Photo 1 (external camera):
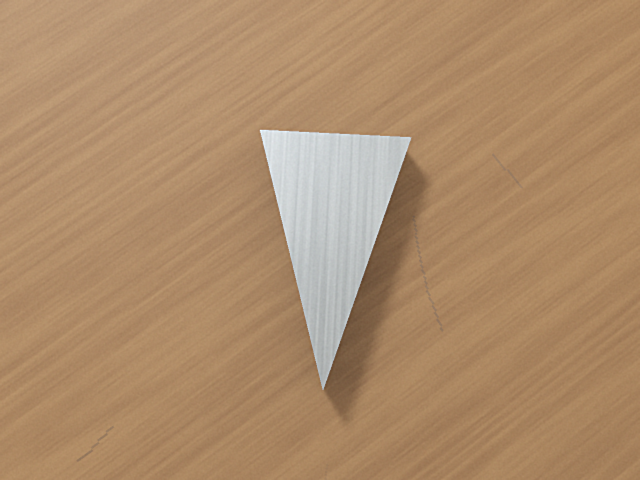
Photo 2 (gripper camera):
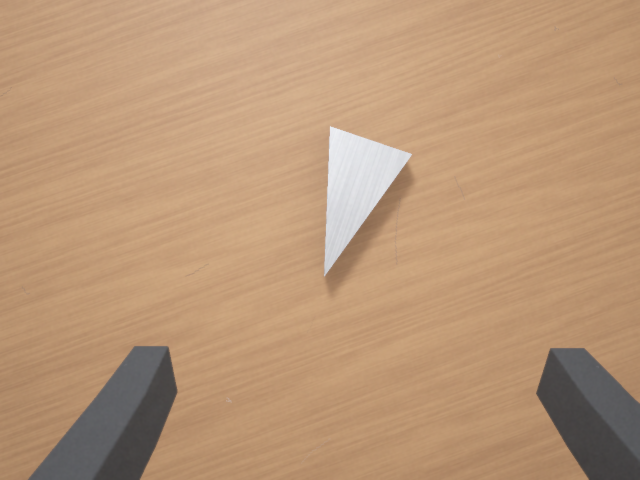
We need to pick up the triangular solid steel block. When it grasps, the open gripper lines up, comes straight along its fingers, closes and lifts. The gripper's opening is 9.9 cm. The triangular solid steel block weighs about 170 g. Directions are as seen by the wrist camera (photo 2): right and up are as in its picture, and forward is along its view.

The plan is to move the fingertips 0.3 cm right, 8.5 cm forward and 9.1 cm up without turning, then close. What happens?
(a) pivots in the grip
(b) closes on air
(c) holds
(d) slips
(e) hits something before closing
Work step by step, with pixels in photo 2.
Open fingertips: (243, 121) and (454, 121)
Their height above the table: 3.6 cm
Way in: clear.
Between the pads: nothing. They close 2.2 cm short of it.
Answer: b

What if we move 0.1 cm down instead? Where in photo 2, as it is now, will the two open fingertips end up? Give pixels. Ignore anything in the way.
(173, 374) and (542, 376)

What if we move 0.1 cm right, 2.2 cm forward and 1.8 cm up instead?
(199, 293) and (508, 295)
